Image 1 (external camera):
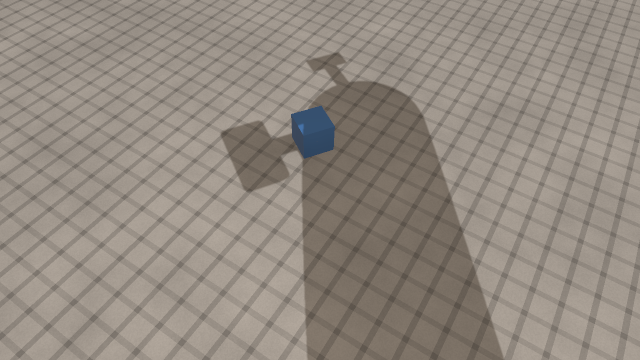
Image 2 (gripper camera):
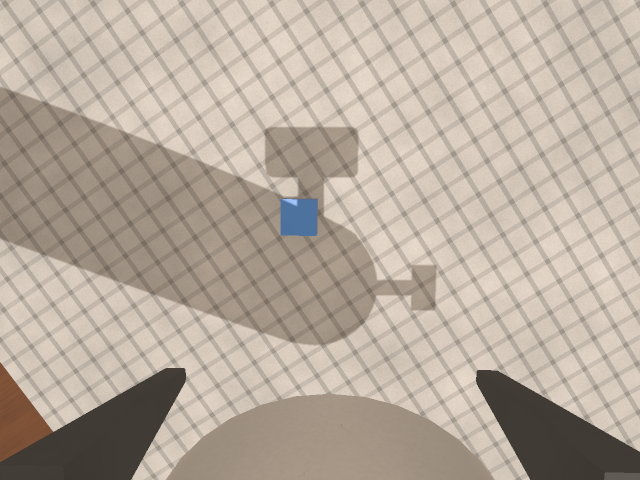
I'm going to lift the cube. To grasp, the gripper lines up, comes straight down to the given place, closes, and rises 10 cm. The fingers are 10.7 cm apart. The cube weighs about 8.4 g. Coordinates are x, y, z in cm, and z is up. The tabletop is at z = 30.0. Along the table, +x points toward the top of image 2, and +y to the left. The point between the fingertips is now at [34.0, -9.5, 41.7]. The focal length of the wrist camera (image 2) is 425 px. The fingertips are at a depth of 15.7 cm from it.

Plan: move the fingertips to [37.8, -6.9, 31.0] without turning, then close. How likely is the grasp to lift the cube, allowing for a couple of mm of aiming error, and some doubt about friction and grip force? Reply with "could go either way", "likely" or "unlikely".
could go either way

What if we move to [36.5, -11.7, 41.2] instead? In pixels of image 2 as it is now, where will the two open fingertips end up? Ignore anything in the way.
[247, 307] and [537, 308]

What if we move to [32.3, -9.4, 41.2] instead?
[190, 412] and [469, 414]

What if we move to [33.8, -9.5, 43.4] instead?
[168, 404] and [494, 406]
